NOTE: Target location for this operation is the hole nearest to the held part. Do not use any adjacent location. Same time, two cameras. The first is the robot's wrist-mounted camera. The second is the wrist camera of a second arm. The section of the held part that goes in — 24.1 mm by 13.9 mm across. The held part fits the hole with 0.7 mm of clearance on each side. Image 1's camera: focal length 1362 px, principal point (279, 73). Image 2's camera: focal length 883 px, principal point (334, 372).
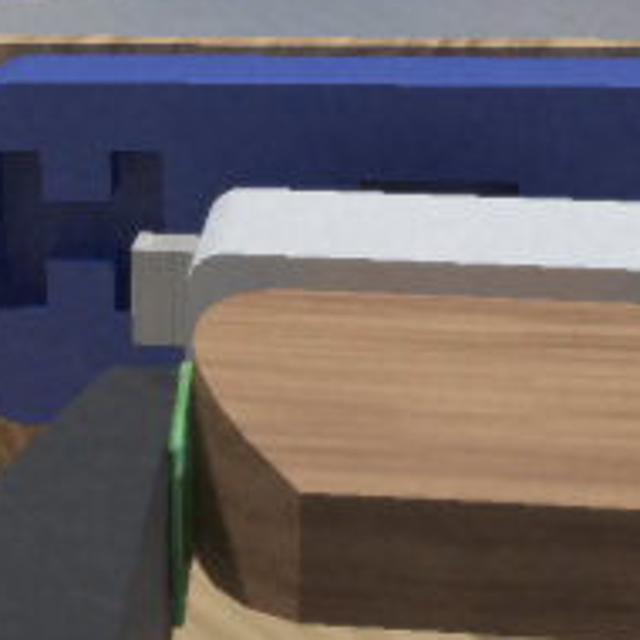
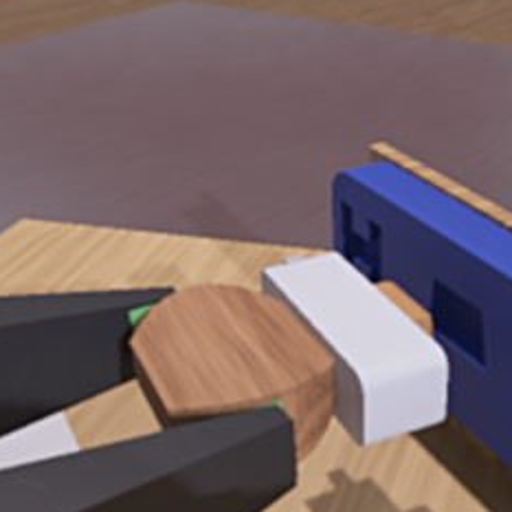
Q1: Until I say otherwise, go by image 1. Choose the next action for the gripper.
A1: Tilt the held part's back end 2.5° right, pivoting on its tip. Move the held part 1.0 mm left and 3.6 mm away from the camera. Then slide it straight in.
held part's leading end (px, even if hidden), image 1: (448, 249)
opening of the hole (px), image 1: (437, 236)
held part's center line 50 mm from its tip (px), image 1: (475, 474)
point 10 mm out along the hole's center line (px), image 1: (444, 267)
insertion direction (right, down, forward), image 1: [0.03, -0.26, 0.96]
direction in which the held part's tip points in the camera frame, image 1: [0.08, -0.26, 0.96]
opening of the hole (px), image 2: (456, 321)
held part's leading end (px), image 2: (410, 323)
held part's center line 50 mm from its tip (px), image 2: (210, 379)
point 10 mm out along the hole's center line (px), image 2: (421, 332)
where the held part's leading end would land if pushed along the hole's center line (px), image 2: (456, 308)
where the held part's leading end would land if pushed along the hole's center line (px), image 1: (439, 209)
